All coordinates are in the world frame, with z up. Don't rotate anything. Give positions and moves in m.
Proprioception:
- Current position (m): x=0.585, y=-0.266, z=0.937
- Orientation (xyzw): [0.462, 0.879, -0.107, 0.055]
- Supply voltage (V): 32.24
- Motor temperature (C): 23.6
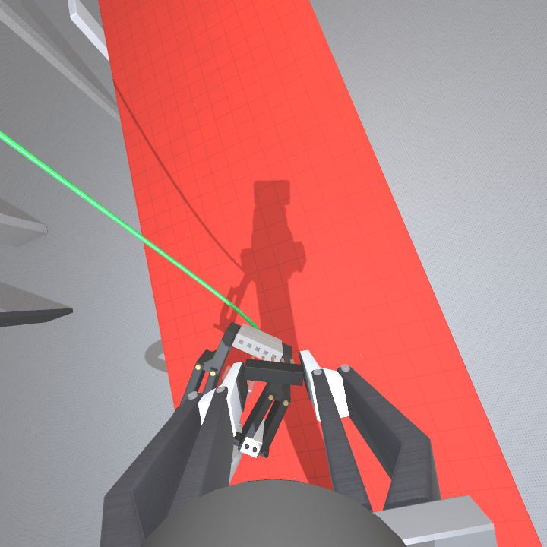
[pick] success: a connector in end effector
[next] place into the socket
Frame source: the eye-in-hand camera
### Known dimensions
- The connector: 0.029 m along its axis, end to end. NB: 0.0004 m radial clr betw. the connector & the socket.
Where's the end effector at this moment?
x=0.585, y=-0.266, z=0.937
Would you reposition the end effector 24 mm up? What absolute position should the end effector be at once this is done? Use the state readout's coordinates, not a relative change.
x=0.585, y=-0.266, z=0.961
